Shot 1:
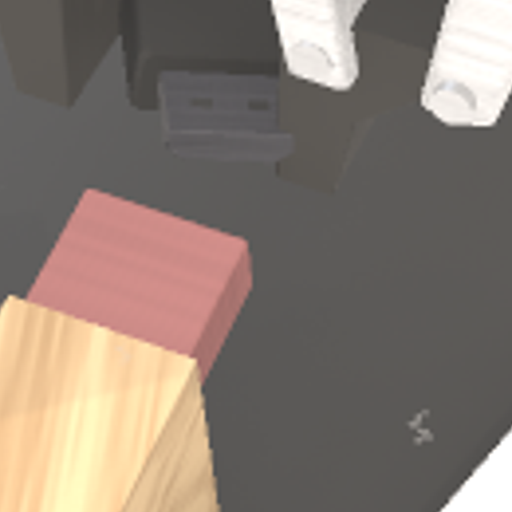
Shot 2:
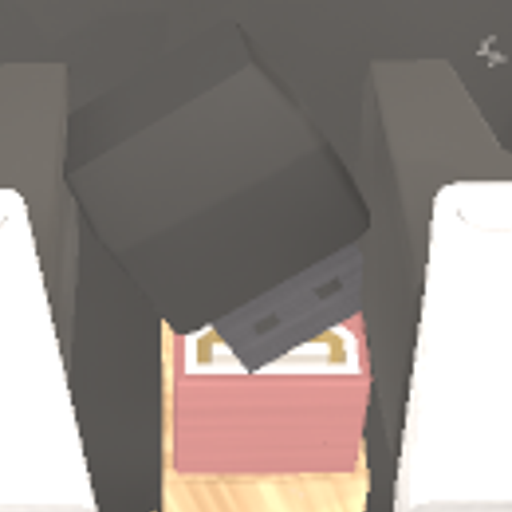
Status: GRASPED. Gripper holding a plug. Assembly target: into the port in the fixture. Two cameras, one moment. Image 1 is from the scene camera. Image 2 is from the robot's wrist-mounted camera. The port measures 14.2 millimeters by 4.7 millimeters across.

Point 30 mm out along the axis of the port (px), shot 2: (289,119)
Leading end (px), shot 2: (313,320)
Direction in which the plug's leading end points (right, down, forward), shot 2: [0.51, 0.69, 0.51]
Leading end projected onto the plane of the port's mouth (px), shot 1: (194,219)
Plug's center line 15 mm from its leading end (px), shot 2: (231,209)
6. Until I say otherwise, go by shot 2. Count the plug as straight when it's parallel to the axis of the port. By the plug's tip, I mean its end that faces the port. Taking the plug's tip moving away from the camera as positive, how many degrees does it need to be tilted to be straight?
3°
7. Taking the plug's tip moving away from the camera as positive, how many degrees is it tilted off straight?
-3°
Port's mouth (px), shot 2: (270,344)
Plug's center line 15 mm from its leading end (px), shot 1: (215,47)
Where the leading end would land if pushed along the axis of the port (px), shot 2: (306,384)
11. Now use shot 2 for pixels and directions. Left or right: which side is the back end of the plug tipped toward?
Left
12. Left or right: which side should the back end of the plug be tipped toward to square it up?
Right
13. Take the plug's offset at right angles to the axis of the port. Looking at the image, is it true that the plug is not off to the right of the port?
No
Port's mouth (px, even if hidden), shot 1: (171,235)
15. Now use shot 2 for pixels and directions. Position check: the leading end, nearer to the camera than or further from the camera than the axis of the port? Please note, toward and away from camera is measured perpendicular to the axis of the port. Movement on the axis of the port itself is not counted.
Nearer
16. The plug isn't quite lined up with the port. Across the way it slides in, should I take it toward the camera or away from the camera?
away
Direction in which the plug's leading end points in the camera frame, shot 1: [0.16, 0.80, -0.58]
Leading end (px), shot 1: (231,148)
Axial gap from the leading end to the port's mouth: 10 mm
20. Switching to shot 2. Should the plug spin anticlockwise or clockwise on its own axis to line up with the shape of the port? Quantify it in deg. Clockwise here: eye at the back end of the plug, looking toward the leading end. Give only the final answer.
12° clockwise
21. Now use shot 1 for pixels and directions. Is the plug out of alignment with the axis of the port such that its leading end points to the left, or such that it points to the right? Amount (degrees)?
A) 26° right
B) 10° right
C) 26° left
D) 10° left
A
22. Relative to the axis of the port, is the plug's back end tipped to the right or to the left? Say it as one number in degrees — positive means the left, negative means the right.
26
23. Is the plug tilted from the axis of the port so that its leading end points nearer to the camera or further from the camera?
Nearer
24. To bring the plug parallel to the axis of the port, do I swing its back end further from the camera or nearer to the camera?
Nearer
